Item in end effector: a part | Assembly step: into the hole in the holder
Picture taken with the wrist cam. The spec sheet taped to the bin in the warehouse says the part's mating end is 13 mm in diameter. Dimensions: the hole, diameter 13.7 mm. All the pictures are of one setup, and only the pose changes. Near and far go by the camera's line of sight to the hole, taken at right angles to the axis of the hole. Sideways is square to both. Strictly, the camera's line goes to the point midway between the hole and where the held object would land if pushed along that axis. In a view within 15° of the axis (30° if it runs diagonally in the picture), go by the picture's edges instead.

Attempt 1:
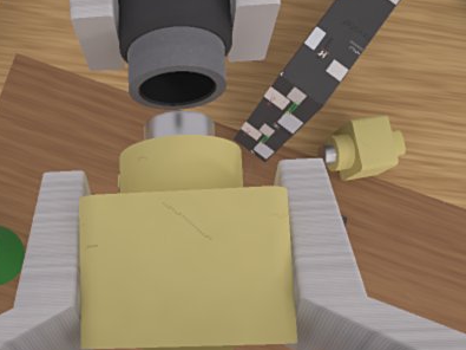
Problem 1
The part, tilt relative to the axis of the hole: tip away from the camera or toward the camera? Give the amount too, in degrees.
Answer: 0°
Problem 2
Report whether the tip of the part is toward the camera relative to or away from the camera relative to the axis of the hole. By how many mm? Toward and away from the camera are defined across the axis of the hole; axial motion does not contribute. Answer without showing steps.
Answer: 0.0 mm
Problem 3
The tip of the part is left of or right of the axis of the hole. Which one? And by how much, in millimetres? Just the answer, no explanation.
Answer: 0.0 mm

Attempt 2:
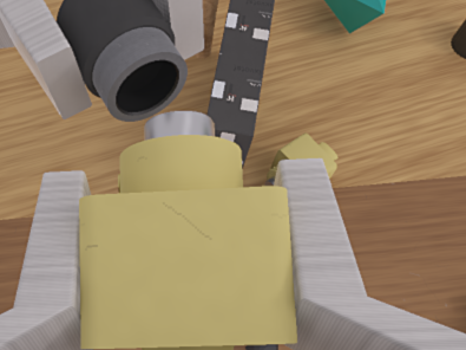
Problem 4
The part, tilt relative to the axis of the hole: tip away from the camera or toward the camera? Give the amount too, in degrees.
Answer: Toward, 7°
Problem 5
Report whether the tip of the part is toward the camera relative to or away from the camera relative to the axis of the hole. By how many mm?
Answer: Toward, 4.9 mm

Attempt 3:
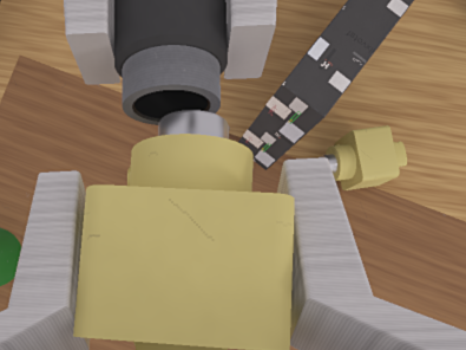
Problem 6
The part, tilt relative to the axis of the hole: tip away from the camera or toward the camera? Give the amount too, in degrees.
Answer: 0°
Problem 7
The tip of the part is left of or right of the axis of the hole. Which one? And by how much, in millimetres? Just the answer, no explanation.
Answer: Right, 4.1 mm

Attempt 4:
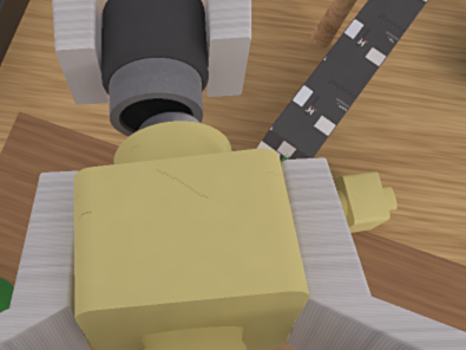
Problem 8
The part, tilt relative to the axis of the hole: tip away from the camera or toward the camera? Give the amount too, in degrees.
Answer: Away, 11°
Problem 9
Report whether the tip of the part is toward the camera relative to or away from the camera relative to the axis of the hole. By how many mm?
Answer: Toward, 0.1 mm
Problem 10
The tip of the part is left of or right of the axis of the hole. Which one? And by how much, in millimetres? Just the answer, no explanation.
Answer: Right, 2.5 mm

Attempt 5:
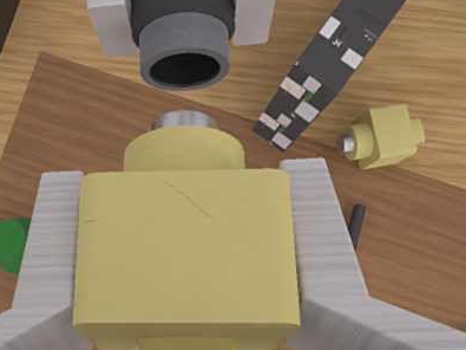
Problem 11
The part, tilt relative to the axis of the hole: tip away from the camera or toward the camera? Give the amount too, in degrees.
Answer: Away, 10°
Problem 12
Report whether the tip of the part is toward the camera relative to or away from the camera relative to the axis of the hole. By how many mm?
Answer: Toward, 5.7 mm
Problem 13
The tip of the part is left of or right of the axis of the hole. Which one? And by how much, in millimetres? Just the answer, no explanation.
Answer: Left, 0.7 mm

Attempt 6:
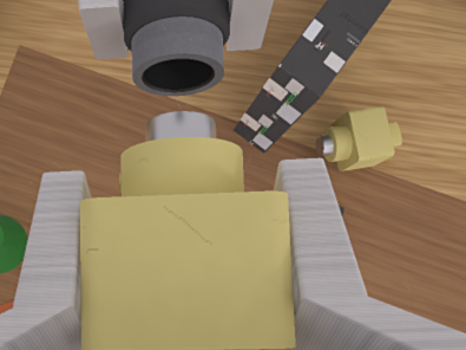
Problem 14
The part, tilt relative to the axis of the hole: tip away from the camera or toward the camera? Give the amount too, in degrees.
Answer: Toward, 1°
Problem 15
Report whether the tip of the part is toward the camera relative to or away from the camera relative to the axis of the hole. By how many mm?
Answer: Toward, 6.4 mm

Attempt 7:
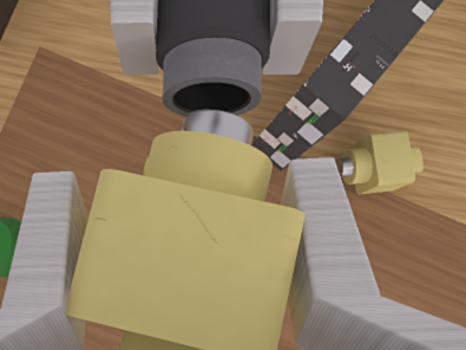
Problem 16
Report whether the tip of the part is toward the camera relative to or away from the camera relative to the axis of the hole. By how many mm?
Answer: Toward, 0.4 mm
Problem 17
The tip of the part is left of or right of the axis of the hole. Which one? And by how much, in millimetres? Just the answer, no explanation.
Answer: Right, 1.5 mm

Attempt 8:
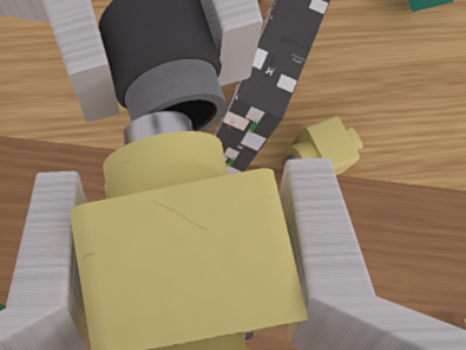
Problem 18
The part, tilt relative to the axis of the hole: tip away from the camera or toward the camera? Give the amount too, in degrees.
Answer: Toward, 1°
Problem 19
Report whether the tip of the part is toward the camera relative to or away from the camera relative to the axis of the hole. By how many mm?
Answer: Toward, 3.1 mm
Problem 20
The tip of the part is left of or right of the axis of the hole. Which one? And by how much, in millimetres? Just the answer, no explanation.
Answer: Left, 4.7 mm
